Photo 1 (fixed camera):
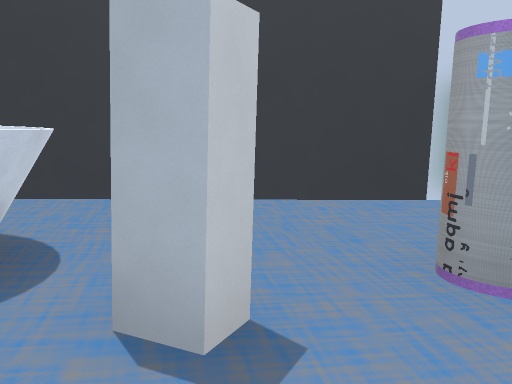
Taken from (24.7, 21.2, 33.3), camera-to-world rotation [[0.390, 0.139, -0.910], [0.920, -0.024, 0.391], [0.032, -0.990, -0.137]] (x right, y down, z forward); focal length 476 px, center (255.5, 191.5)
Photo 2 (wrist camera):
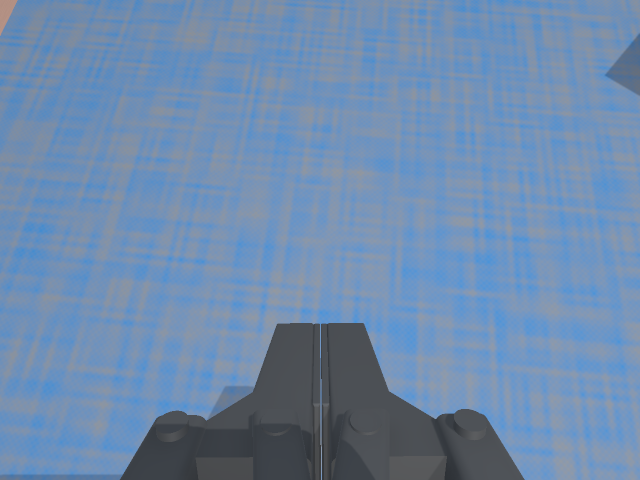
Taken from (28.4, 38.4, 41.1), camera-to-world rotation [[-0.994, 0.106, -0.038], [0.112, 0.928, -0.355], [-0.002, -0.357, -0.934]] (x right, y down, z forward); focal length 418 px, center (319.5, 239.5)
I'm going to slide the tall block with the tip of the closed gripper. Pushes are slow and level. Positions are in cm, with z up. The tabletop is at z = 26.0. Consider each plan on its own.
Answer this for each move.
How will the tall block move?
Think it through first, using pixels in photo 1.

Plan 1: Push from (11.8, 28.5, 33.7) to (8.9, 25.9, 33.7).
Center of mass: (185, 172)
Path: (310, 114) to (203, 112)
The push is 7.7 cm up, and the edge of the base is 1.9 cm past the center of mass.
Tipping takes table friction over about 0.2, and most tables have more.
Answer: It starts to tip over.

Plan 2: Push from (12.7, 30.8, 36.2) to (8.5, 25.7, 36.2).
Center of mass: (185, 172)
Path: (398, 33) to (192, 37)
The push is 10.2 cm up, and the edge of the base is 2.0 cm past the center of mass.
Tipping takes table friction over about 0.2, and most tables have more.
Answer: It starts to tip over.
